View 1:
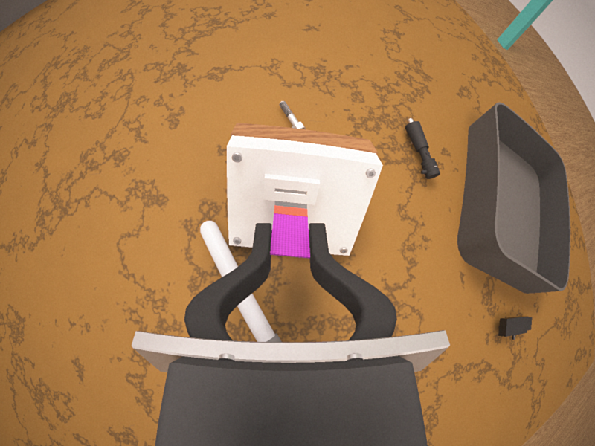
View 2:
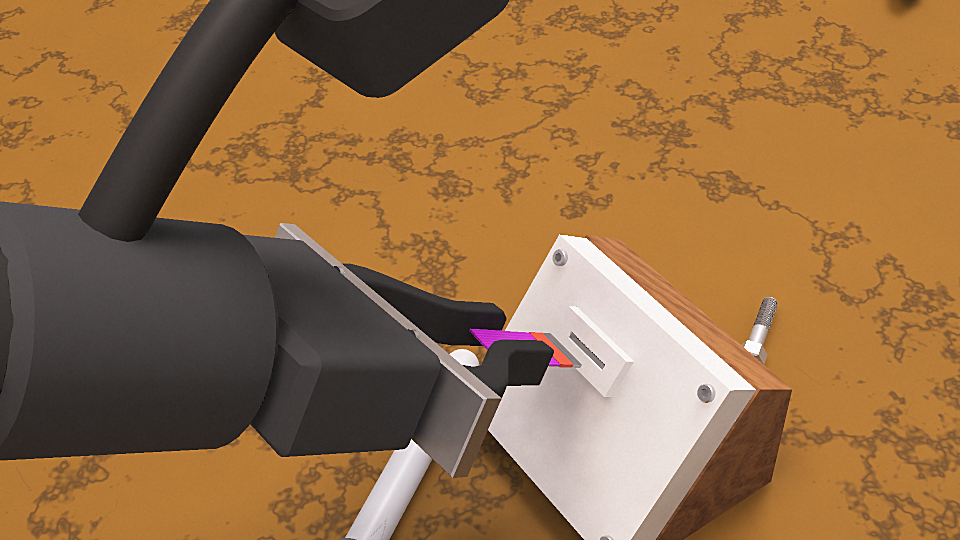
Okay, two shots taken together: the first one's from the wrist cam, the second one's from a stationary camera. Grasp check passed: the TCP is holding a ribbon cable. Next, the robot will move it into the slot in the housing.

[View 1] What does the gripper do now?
It's lined up and straight, so slide it straight in.
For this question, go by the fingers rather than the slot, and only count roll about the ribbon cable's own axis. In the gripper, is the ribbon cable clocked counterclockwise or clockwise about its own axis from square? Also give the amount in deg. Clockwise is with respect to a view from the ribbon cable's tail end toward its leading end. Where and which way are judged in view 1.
clockwise, 7°
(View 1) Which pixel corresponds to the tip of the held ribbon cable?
(290, 203)
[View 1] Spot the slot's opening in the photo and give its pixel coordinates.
(290, 191)
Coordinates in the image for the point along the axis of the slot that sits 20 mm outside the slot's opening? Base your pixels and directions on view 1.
(290, 215)
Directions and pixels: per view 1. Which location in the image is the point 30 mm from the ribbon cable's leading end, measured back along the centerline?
(290, 245)
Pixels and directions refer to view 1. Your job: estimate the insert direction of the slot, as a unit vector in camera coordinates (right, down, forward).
[0.00, -0.67, 0.74]
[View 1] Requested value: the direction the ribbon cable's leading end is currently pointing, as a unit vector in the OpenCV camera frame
[0.00, -0.66, 0.75]
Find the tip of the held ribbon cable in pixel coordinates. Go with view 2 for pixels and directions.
(565, 350)
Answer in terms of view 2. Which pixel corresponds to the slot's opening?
(586, 350)
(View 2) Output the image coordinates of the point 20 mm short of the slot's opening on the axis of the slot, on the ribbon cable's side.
(544, 349)
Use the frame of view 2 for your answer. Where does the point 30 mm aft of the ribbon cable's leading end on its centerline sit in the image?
(499, 347)
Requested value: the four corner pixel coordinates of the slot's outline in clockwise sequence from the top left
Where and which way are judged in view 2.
(571, 332), (604, 364), (601, 369), (568, 337)
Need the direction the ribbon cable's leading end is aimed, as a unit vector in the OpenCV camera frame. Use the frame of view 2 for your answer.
[0.69, 0.08, 0.72]
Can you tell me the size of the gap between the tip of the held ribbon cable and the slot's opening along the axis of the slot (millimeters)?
10 mm
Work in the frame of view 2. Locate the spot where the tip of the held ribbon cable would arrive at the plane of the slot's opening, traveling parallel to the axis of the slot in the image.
(586, 351)
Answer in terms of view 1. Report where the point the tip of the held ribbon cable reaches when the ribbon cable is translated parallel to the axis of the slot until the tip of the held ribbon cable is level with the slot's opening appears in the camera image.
(291, 191)
